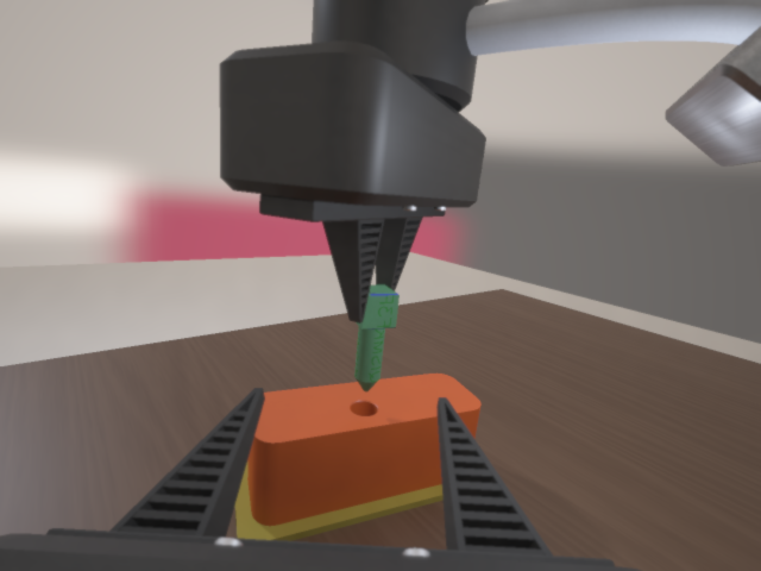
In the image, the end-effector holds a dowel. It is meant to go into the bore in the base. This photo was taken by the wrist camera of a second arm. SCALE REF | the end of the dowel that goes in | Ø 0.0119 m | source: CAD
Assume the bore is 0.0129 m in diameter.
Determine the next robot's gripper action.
It's lined up and straight, so guide it straight in.
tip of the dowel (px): (366, 390)
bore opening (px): (364, 408)
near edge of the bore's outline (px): (363, 415)
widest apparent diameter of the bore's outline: 27 px
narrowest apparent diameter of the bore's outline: 15 px
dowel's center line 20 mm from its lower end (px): (369, 350)
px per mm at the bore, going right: 2.1
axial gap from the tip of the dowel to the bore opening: 9 mm
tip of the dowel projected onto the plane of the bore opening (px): (364, 408)
